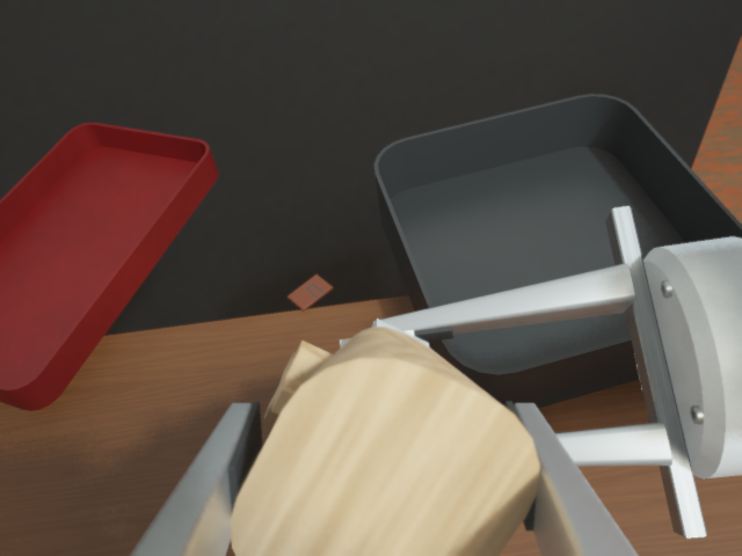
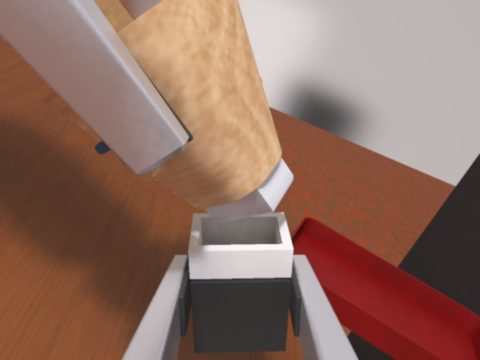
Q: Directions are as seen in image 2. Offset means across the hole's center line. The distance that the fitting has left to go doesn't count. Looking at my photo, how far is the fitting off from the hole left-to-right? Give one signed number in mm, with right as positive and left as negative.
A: +4.7 mm
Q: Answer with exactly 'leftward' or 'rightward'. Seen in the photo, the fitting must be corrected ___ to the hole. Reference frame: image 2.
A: leftward
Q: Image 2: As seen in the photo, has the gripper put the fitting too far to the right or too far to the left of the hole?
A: It has put it too far to the right.
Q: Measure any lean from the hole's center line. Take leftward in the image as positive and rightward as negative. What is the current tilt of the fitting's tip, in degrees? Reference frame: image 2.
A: -34.3°
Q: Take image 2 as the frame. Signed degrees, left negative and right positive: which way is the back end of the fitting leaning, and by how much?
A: -34.3°
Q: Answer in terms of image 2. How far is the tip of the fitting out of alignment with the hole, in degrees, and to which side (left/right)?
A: 34.3 degrees, right
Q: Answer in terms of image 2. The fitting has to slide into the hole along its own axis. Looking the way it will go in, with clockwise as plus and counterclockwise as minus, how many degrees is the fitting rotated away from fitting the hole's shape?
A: +35.3°
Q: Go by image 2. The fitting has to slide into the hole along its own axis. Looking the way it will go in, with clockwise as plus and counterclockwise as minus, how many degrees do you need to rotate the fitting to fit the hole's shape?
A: -35.3°
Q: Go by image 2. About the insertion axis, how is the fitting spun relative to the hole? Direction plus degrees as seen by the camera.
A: CW 35.3°
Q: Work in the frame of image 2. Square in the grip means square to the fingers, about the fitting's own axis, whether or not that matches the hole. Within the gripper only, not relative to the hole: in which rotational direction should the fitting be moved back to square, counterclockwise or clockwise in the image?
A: Counterclockwise
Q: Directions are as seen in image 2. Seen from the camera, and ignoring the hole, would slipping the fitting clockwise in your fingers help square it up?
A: No
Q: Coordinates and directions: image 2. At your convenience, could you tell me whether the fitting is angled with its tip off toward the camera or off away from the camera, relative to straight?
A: Toward
